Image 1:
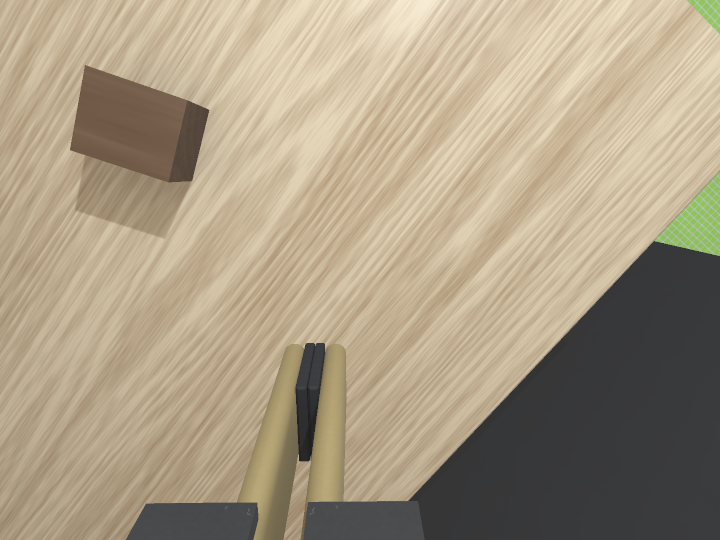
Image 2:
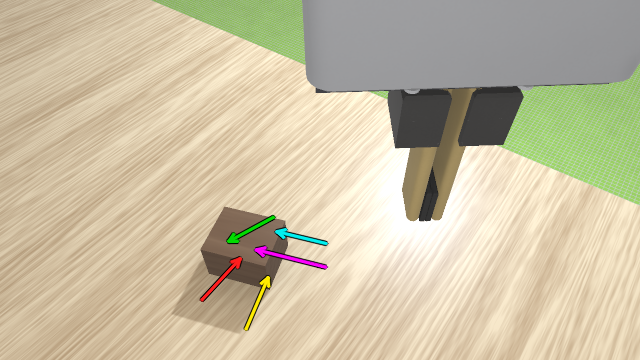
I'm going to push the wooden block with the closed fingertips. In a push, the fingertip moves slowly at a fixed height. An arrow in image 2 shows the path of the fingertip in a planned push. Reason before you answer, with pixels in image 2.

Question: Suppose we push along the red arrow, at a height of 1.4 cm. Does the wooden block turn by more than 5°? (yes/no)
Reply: Center of mass: (246, 247)
Path: (202, 299) to (240, 258)
Looking along the push, its line passes 0.1 cm right of the center of mass.
That leaves almost no lever to turn it.
Answer: no
